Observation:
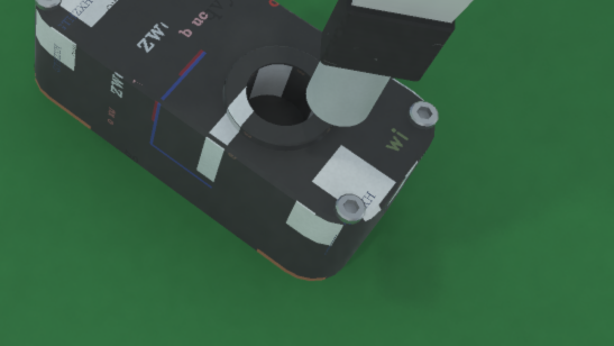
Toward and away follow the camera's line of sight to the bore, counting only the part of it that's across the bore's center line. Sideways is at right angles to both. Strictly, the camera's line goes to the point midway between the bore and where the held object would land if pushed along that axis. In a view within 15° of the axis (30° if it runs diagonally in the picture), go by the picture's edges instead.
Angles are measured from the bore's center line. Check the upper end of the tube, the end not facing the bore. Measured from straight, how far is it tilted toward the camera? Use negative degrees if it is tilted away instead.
-6°
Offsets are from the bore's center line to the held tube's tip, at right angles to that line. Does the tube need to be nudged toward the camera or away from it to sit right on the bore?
Away from it
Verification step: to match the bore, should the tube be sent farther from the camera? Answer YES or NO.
YES
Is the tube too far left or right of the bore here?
right
